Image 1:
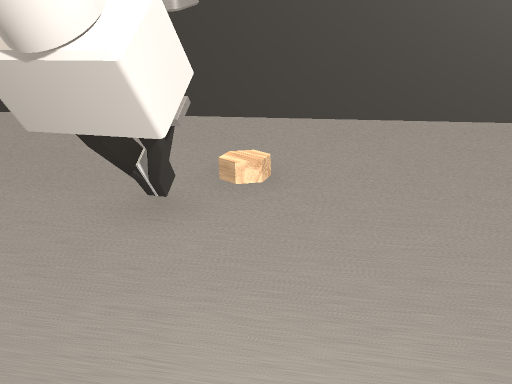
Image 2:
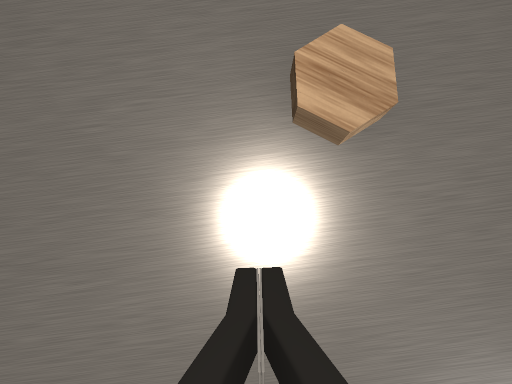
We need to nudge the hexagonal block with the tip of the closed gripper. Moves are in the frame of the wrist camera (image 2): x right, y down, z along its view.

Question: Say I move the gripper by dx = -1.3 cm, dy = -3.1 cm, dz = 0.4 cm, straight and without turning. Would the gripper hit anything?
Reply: No

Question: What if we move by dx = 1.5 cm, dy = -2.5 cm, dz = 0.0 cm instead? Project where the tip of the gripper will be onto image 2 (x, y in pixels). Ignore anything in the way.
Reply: (303, 213)

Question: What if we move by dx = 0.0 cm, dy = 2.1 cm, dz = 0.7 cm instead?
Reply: (259, 339)

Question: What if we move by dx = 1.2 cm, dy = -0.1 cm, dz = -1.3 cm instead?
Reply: (302, 299)

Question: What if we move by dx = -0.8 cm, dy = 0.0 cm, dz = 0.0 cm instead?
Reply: (234, 287)

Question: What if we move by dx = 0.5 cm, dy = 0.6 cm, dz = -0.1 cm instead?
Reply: (275, 307)

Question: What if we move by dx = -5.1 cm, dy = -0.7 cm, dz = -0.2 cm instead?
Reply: (103, 267)
